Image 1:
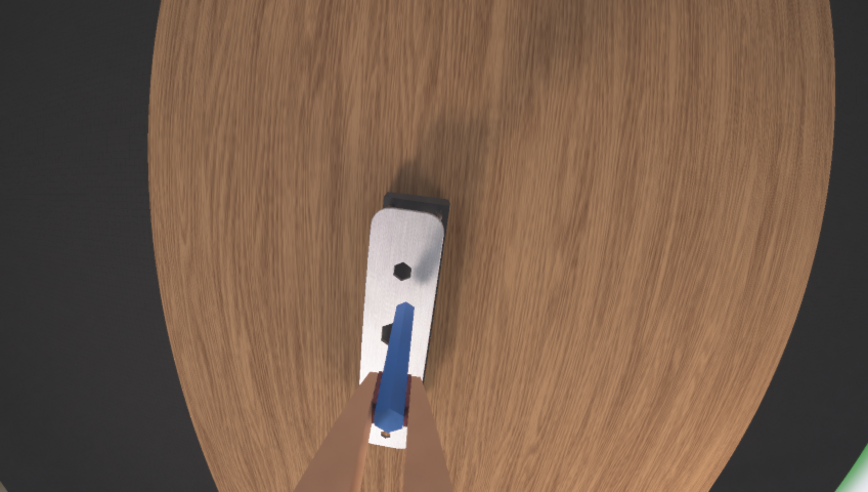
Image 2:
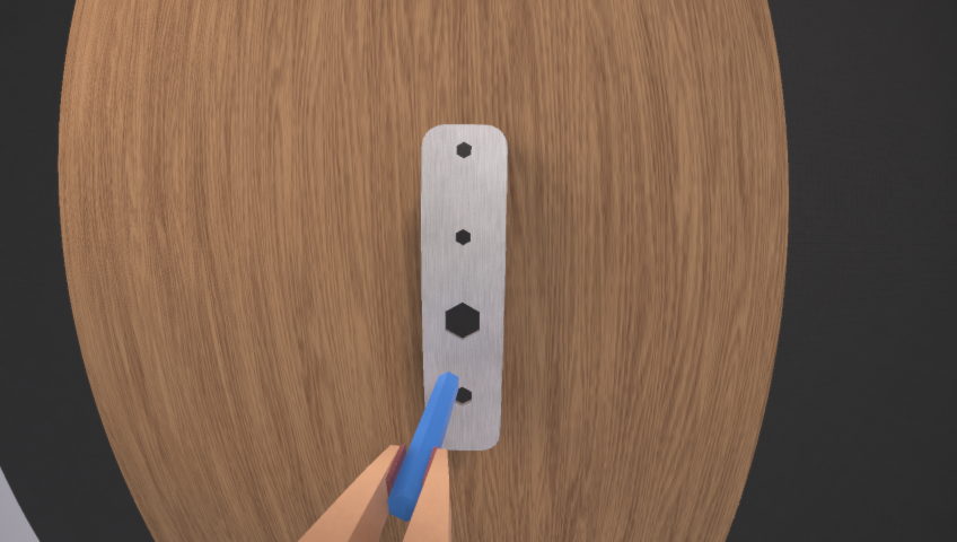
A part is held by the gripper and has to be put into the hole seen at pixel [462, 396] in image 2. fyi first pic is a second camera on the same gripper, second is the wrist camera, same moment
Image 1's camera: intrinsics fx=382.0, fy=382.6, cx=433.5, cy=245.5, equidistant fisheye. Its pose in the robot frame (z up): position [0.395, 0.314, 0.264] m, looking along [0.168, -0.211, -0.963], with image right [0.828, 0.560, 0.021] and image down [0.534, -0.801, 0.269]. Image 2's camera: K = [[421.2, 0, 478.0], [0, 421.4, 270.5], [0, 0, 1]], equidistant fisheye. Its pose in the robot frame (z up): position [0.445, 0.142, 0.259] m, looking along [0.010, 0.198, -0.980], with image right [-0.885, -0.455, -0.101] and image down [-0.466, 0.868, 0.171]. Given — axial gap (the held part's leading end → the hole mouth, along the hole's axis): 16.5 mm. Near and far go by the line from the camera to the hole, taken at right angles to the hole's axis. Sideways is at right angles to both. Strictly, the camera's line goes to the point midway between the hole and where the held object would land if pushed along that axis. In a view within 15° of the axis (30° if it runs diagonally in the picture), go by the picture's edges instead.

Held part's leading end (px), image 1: (405, 310)
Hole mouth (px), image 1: (402, 271)
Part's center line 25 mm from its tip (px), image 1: (401, 332)
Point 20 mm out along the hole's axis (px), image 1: (396, 283)
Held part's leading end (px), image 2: (448, 381)
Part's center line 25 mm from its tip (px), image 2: (440, 406)
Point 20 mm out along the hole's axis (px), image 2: (460, 414)
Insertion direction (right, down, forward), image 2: [0.00, -0.17, 0.98]
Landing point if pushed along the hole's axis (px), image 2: (450, 368)
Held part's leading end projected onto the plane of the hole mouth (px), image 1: (409, 299)
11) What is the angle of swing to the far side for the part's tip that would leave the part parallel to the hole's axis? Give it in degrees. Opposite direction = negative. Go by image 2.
+1
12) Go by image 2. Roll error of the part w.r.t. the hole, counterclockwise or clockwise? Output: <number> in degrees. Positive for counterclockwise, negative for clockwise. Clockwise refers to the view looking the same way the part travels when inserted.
+2
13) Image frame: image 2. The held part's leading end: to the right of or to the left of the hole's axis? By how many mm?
Left, 8 mm
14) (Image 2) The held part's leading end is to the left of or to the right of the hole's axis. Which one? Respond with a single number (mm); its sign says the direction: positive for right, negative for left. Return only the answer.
-8
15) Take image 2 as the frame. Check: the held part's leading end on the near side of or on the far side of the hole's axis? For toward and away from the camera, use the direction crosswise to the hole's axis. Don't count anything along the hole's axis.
Near side
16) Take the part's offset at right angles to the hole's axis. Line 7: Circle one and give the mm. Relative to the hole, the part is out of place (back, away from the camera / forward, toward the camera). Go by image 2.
Forward, toward the camera, 16 mm
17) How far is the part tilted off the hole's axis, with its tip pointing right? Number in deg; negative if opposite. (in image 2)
+5
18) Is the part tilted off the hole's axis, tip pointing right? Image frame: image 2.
Yes
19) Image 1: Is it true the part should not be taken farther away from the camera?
Yes
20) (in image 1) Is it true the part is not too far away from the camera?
No
